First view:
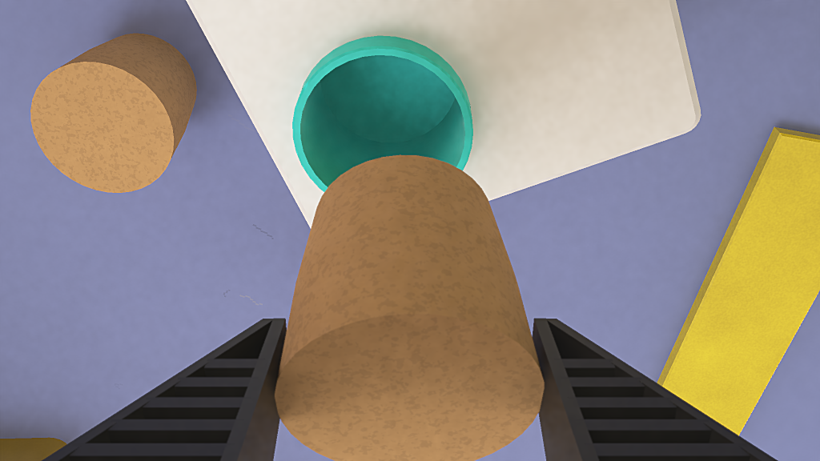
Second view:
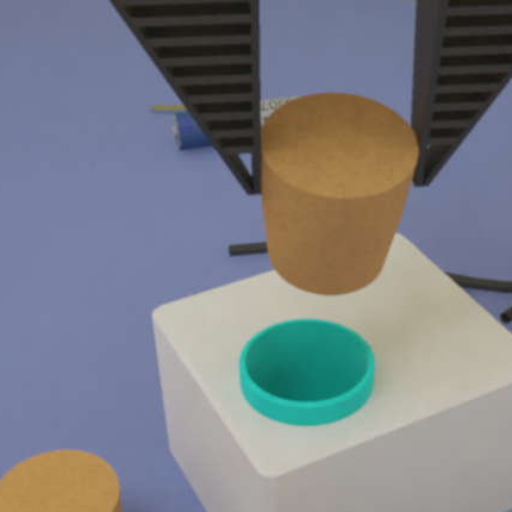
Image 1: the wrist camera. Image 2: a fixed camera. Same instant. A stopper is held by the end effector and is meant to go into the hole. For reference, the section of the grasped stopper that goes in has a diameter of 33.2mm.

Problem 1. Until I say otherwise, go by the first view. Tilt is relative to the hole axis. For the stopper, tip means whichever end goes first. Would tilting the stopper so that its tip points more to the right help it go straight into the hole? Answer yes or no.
yes
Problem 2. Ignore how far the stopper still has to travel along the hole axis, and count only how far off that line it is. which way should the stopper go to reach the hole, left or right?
left
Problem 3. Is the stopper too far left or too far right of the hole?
right
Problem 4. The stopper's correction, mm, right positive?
-5.1 mm
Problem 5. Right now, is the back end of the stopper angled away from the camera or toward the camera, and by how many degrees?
Away from the camera, 12 degrees
